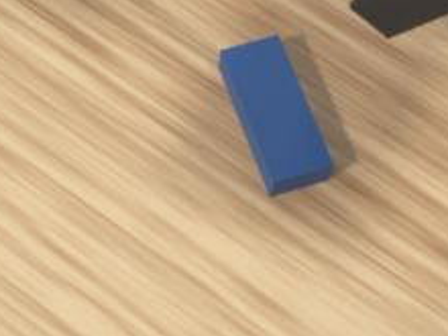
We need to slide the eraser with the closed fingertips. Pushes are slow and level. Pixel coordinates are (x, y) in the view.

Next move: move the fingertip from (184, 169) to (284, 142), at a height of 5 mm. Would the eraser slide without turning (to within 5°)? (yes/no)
no
